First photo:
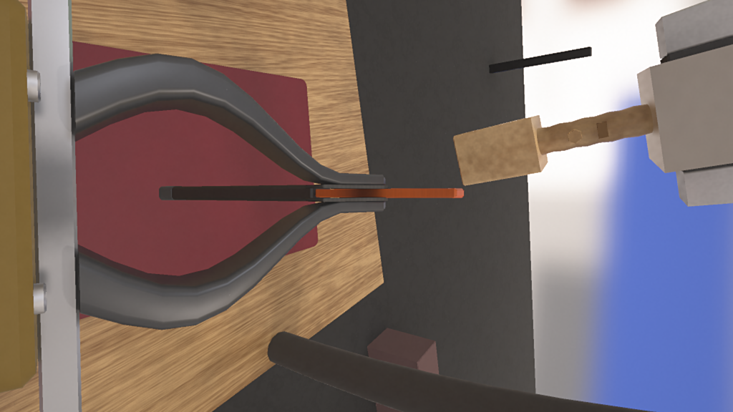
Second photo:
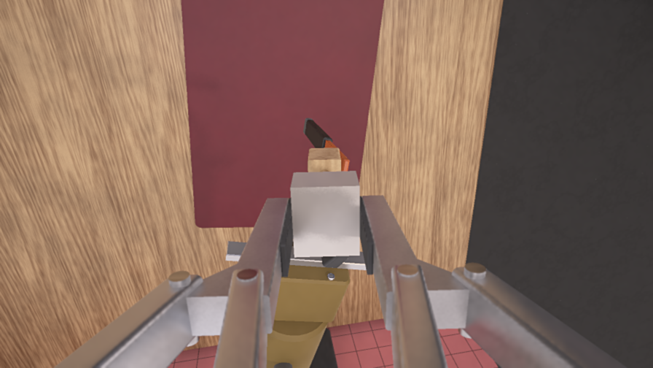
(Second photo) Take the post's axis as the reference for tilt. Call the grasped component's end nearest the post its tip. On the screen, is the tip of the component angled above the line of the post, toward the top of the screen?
Yes

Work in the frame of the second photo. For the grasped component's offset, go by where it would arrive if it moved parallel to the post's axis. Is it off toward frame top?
Yes

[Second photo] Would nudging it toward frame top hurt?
Yes

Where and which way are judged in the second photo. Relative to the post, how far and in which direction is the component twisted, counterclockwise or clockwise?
It's twisted 12° counterclockwise.

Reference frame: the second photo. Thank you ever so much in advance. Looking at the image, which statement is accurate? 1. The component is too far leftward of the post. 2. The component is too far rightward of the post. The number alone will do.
1

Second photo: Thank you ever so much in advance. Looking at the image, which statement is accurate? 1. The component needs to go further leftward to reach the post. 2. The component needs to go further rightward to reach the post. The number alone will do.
2

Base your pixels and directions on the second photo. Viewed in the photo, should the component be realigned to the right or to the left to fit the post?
Right

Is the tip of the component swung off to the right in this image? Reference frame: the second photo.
Yes.

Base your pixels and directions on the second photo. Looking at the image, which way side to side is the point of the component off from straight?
Right

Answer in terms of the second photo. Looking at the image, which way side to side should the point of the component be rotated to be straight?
Left
